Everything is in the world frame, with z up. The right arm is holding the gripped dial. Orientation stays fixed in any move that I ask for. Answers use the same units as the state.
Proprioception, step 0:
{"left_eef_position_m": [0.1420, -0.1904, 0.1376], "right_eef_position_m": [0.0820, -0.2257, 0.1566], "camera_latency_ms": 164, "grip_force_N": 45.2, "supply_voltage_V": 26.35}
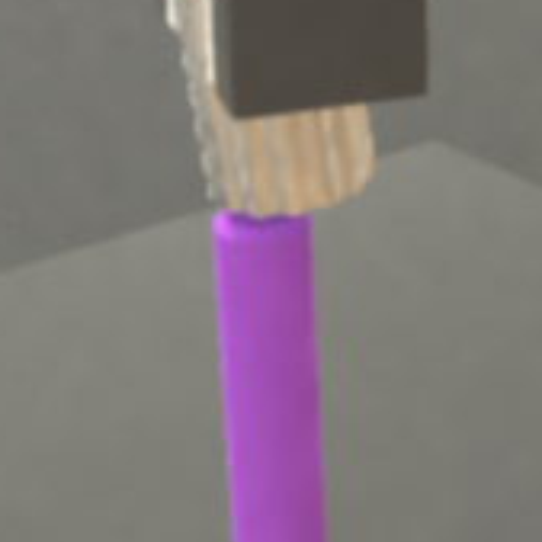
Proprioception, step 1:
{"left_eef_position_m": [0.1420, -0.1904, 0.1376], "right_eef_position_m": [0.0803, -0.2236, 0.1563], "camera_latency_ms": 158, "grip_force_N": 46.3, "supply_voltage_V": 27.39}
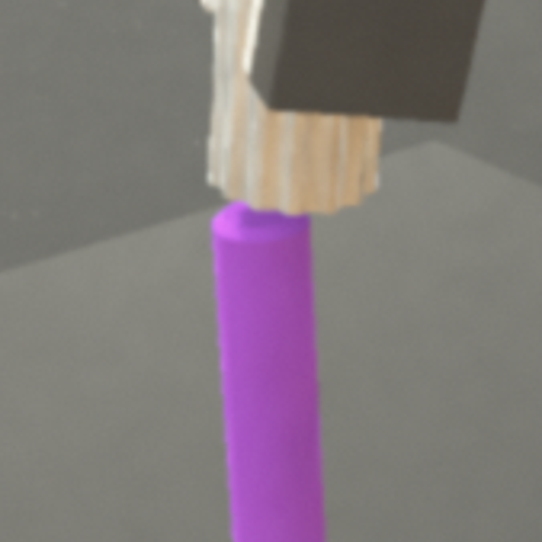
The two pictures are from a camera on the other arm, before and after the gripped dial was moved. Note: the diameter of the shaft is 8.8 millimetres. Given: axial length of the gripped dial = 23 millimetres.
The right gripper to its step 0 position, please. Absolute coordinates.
[0.0820, -0.2257, 0.1566]

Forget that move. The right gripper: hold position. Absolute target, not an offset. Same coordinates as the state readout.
[0.0803, -0.2236, 0.1563]
